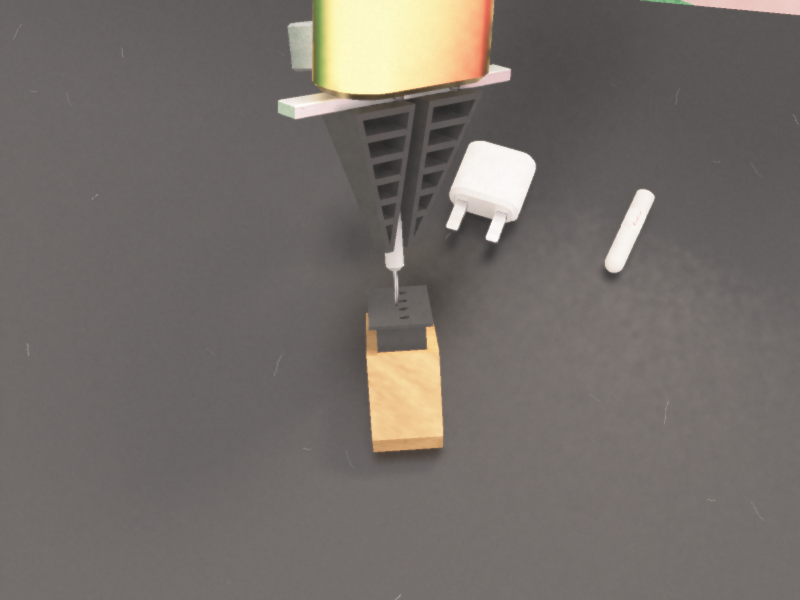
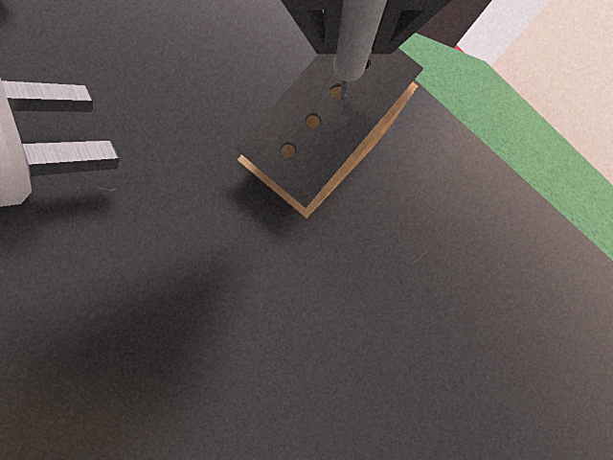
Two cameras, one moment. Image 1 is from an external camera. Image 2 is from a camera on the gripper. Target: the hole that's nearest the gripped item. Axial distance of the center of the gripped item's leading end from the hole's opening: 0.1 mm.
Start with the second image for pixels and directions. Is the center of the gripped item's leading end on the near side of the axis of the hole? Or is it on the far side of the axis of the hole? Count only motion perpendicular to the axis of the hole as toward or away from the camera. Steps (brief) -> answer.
The second image: tip at [341, 99], hole at [337, 91]
The first image: tip at [397, 307], hole at [403, 308]
Let g be the gap along the axis, d the offset away from the second image's camera, and s the offset to the right in the second image
s ≈ 1.8 mm
In the second image it looks -2.2 mm out along the axis: 0.42 g + 0.91 d - 0.02 s = -2.2
In the first image it looks 0.5 mm out along the axis: 0.95 g - 0.27 d - 0.15 s = 0.5
Solving: g = 0.1 mm, d = -2.4 mm
Final answer: near side
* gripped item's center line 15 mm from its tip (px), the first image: [395, 278]
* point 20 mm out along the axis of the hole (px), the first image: [400, 269]
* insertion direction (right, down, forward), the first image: [0.06, 0.95, 0.30]
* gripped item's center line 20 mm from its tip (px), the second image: [348, 68]
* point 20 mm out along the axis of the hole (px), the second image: [343, 59]
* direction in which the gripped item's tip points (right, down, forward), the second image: [0.00, 0.05, 1.00]
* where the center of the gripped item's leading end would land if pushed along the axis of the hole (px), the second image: [341, 99]
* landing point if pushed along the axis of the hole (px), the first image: [397, 308]
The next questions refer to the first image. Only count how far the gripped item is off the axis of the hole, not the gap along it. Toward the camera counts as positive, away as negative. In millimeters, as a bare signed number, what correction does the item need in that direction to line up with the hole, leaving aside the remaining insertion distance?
1.2
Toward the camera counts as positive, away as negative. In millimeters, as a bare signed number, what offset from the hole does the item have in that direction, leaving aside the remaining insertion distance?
-1.2
